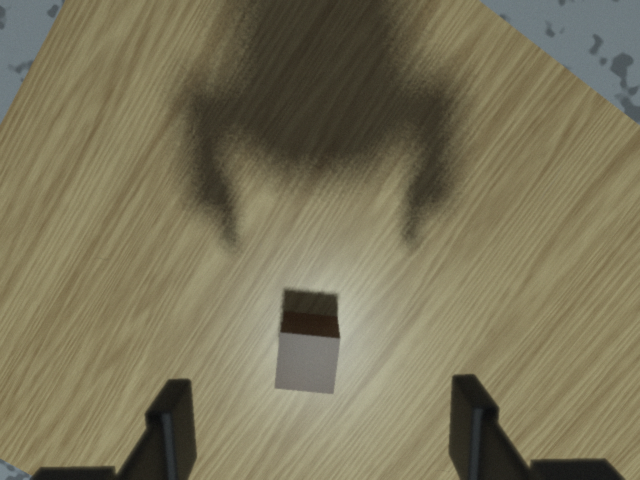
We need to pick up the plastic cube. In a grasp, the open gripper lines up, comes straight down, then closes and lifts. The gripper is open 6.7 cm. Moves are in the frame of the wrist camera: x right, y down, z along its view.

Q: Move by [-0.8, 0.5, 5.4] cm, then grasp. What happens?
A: The fingers miss it, and close on air.

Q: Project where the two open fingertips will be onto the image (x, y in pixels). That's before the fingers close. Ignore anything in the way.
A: [214, 372] and [386, 369]

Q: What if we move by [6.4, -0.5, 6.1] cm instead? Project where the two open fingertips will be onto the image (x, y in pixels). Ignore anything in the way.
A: [397, 343] and [561, 341]

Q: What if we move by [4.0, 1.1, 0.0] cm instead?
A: [348, 462] and [602, 458]

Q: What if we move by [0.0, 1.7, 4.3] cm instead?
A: [229, 414] and [413, 411]

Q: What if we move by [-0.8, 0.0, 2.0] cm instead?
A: [189, 390] and [404, 387]
